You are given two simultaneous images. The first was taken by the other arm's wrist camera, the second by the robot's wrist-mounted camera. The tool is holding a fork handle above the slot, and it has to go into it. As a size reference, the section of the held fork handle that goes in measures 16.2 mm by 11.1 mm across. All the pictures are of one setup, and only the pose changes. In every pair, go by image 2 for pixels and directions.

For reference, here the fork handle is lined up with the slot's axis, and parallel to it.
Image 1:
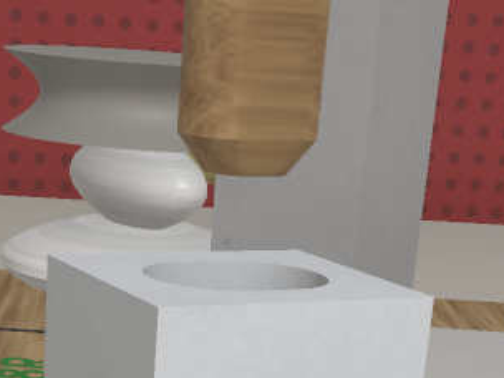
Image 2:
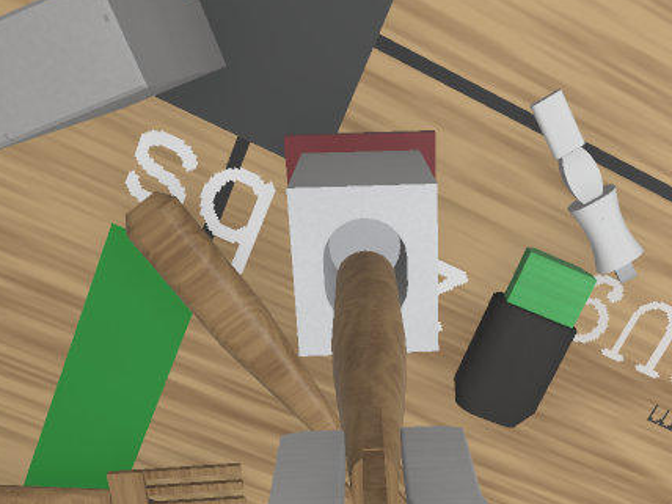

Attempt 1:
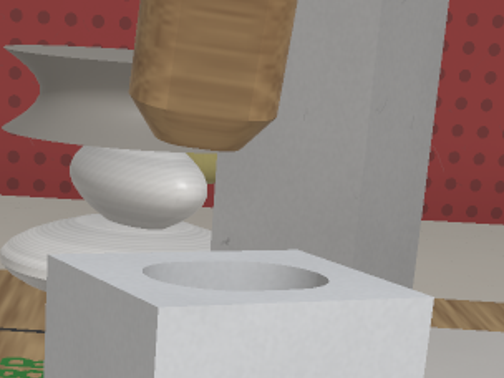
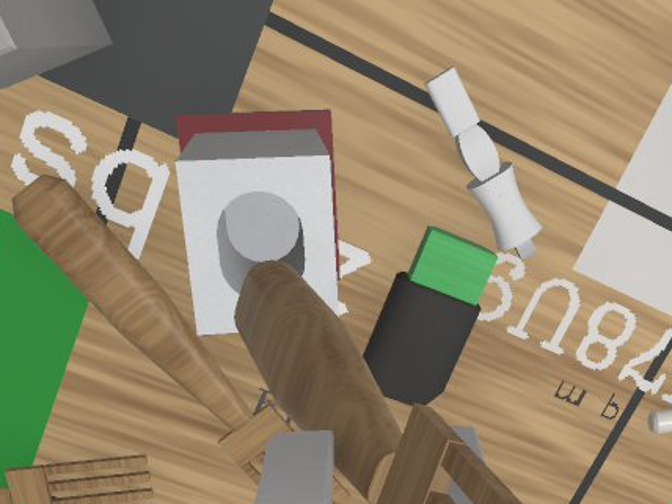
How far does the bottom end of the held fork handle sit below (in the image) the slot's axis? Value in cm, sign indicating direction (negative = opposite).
0.62
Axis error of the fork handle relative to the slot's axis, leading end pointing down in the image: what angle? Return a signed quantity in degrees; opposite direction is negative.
1
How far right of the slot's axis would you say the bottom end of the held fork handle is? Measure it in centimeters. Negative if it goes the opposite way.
0.02
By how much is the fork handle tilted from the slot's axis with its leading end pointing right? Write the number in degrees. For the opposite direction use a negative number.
-10
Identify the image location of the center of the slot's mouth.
(261, 247)
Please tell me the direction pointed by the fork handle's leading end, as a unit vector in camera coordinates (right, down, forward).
[-0.31, -0.39, 0.87]
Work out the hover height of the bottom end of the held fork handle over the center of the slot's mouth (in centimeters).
1.47

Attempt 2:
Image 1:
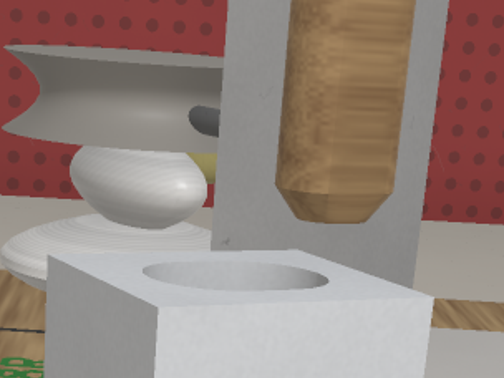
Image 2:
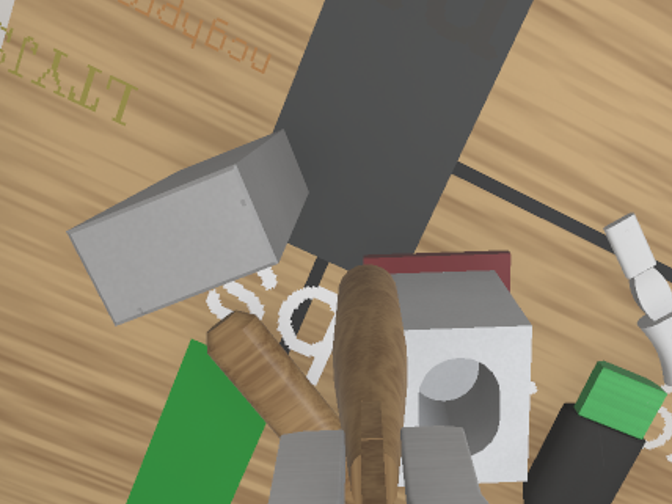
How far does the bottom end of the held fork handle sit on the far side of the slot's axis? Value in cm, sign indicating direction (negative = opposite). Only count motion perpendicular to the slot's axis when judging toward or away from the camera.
-2.65
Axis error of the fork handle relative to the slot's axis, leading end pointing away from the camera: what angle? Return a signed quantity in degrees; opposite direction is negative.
0
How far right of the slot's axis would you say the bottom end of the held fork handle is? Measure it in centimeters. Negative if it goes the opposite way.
-1.38
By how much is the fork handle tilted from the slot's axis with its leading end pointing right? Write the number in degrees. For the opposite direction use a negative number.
0
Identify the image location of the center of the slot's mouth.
(459, 409)
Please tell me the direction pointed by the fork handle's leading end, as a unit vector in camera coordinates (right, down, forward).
[-0.05, -0.38, 0.92]
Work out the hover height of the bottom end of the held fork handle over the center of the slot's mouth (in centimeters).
0.32

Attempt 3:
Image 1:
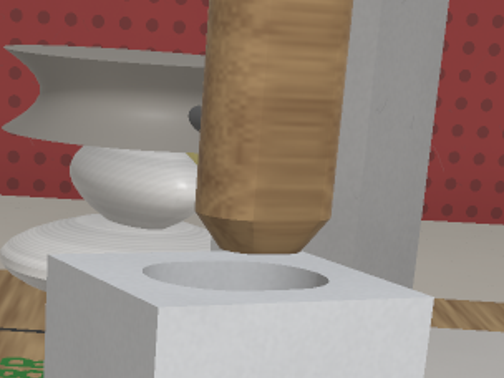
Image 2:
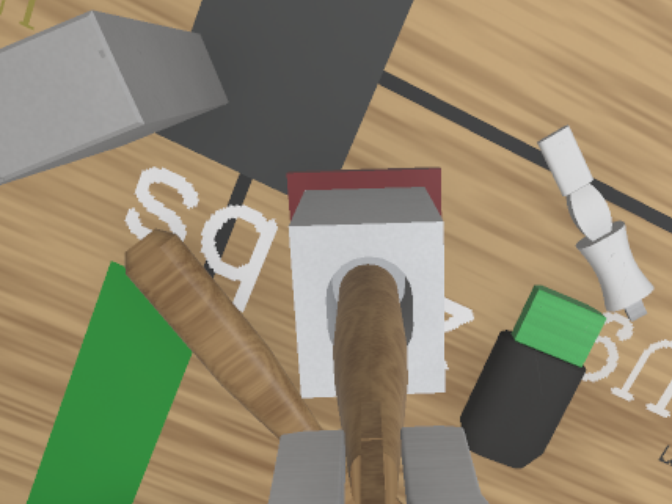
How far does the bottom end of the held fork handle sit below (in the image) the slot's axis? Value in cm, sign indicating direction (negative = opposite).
-0.29
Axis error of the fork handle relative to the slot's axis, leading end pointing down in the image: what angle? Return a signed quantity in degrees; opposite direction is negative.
0
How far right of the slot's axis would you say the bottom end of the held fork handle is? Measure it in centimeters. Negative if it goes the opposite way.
-0.02
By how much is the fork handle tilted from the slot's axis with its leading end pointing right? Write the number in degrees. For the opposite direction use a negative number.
0
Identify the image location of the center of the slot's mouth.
(370, 312)
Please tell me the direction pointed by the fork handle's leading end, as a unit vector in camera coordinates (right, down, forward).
[-0.05, -0.39, 0.92]
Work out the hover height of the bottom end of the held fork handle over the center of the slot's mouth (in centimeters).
0.29

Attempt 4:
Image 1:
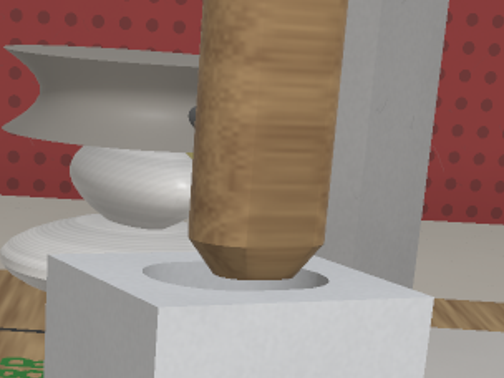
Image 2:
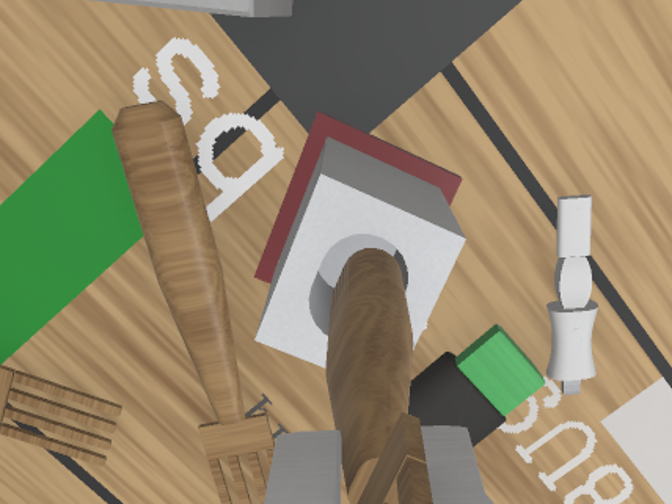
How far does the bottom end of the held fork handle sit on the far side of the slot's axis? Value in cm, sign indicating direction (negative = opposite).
-0.13
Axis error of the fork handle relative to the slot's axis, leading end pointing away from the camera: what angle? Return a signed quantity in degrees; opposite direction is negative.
0
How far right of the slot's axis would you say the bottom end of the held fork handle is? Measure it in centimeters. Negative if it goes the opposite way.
0.15
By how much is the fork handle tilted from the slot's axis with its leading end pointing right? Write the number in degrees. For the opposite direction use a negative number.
0
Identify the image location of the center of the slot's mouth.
(358, 290)
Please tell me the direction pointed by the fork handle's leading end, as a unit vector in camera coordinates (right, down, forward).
[-0.06, -0.43, 0.90]
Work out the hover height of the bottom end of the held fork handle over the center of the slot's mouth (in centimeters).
0.02
